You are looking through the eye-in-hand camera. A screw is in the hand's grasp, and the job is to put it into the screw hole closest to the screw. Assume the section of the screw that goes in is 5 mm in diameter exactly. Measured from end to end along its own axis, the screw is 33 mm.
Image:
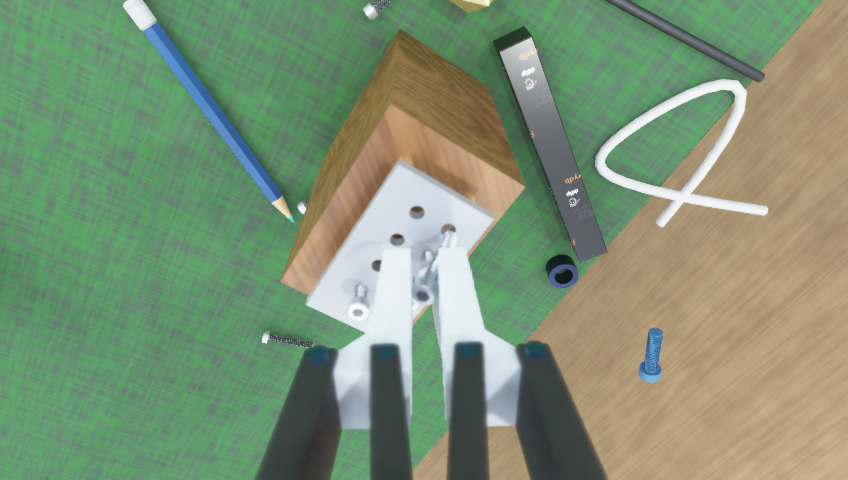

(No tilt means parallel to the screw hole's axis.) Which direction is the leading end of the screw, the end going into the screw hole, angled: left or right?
right
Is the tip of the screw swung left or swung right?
It's swung right.
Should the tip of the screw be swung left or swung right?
It should be swung left.
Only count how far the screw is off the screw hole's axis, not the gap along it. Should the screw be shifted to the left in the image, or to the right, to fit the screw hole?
It should be shifted to the left.
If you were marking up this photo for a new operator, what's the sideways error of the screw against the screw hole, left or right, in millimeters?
Right, 0.6 mm
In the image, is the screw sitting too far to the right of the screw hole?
Yes
